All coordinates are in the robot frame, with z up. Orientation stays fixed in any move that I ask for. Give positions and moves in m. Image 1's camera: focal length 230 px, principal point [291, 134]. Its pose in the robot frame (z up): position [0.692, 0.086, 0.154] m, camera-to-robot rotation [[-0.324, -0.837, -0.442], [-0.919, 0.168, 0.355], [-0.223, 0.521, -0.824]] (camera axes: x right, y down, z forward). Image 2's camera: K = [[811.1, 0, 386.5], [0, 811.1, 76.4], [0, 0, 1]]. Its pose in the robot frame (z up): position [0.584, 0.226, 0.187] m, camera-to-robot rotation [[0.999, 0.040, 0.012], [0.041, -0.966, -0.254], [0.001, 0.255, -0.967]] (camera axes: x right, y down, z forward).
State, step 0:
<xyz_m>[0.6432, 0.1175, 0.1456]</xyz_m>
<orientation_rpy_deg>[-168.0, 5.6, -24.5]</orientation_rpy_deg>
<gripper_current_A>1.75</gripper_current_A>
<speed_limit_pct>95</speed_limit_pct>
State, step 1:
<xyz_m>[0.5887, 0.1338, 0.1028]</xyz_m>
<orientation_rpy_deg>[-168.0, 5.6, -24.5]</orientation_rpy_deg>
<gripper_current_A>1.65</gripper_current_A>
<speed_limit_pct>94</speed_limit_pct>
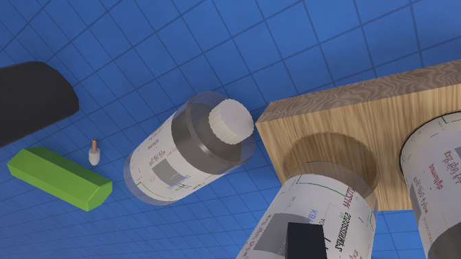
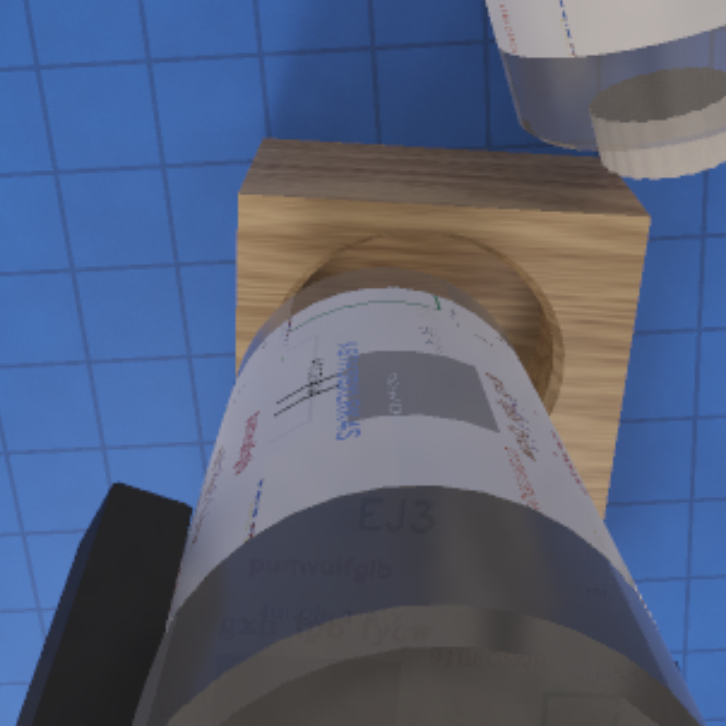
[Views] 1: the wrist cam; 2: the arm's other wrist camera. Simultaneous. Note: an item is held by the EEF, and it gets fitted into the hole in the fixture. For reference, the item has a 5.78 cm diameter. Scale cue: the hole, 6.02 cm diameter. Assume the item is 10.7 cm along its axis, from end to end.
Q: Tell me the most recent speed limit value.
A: 94%
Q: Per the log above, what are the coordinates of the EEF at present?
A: [0.5887, 0.1338, 0.1028]
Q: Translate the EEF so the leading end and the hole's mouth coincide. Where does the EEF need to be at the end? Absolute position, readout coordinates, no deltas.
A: [0.5961, 0.1338, 0.0891]
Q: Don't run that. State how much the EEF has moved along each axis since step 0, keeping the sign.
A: [-0.0545, 0.0163, -0.0428]
